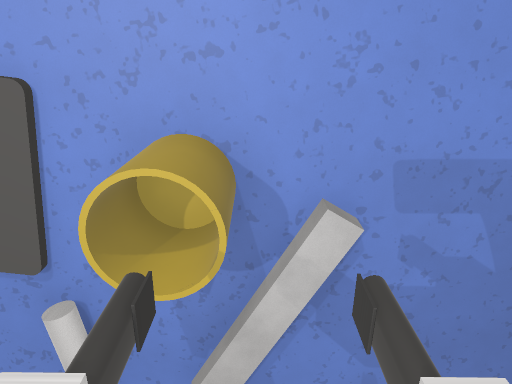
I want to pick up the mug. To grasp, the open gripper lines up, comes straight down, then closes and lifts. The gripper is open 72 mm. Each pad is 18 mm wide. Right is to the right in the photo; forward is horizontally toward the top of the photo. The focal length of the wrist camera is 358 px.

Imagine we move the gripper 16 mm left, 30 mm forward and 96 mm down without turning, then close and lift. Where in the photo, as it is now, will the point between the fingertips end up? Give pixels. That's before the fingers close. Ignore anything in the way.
[228, 149]

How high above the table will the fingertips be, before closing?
35 mm

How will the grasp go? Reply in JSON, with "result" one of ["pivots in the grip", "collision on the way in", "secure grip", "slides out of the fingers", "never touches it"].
{"result": "collision on the way in"}
